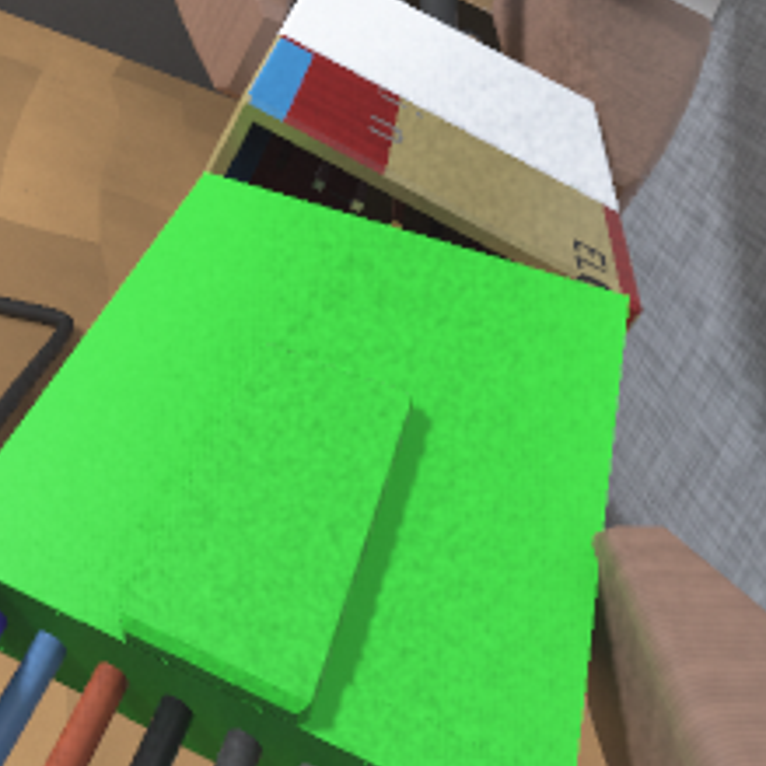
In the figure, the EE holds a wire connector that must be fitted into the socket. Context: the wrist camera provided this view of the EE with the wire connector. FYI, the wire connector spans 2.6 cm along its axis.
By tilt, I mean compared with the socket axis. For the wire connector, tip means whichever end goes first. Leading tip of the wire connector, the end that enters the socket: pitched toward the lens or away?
Toward the lens

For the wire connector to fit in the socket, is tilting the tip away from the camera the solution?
Yes

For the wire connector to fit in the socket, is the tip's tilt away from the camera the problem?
No

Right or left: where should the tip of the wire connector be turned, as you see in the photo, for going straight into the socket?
left

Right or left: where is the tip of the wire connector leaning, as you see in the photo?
right

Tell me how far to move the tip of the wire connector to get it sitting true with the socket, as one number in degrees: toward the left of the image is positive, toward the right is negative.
10°

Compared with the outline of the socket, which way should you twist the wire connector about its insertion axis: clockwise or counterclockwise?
Twist it clockwise.

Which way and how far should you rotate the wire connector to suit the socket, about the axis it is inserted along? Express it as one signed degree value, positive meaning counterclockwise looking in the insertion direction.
-22°

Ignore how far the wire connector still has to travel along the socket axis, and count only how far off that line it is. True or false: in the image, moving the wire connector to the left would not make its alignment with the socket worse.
False

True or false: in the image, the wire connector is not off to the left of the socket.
False

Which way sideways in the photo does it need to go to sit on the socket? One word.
right

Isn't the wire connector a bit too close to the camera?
Yes

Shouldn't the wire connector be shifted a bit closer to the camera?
No

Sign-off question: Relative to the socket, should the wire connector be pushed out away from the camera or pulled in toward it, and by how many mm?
Out away from the camera, 2.0 mm
